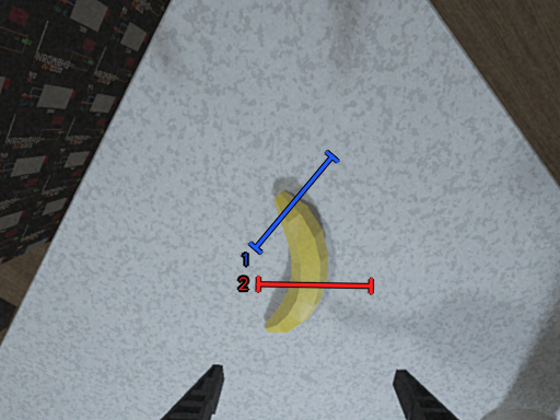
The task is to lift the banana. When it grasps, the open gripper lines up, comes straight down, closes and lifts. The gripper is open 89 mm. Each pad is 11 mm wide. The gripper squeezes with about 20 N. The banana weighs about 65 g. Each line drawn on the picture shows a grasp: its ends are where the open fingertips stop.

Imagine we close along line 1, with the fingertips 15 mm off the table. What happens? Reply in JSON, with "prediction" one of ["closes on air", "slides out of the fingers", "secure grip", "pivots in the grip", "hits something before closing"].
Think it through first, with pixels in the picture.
Open fingertips: (255, 247) and (332, 156)
Way in: clear.
The fingers overlap it by 6 mm from their tips.
They meet a corner or a slope.
That's too steep for friction to hold.
Answer: {"prediction": "slides out of the fingers"}
